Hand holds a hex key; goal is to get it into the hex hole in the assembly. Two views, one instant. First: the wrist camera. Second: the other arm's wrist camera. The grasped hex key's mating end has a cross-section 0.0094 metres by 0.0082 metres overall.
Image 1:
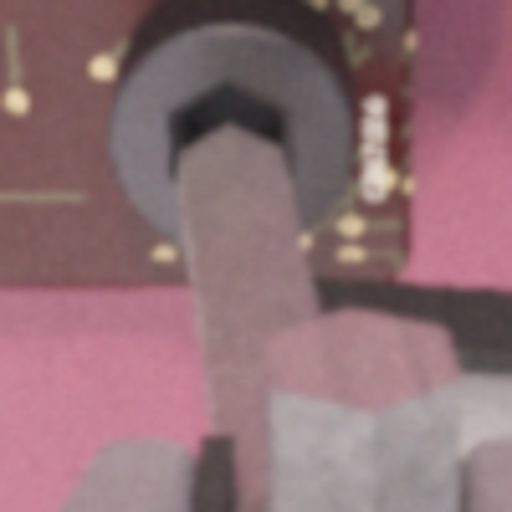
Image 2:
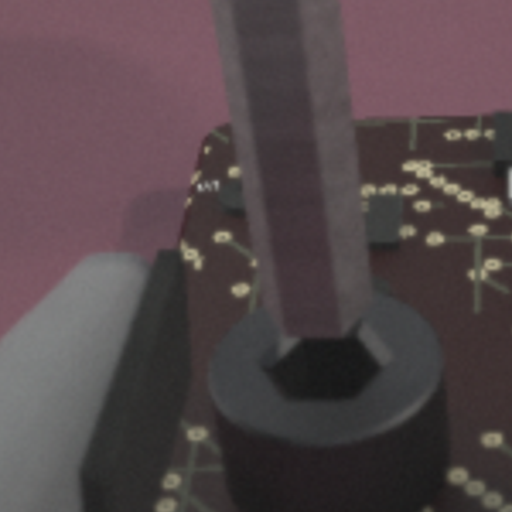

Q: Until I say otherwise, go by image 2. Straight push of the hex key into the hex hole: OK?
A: Not yet. Tilt the hex key's rear end 6.4° further from the camera, pivoting on its leading end. Then slide it straight in.
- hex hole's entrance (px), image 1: (231, 145)
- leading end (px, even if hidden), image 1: (230, 176)
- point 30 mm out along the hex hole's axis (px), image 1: (217, 318)
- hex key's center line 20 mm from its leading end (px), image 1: (250, 289)
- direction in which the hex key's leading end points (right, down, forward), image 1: [-0.11, -0.50, 0.86]
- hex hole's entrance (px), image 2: (325, 359)
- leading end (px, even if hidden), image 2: (318, 307)
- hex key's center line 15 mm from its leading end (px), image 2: (299, 174)
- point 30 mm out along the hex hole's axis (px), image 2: (288, 64)
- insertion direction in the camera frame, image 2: [0.05, 0.80, 0.60]
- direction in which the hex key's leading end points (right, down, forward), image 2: [0.05, 0.73, 0.68]
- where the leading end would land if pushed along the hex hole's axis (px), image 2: (324, 359)
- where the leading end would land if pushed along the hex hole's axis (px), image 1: (232, 145)
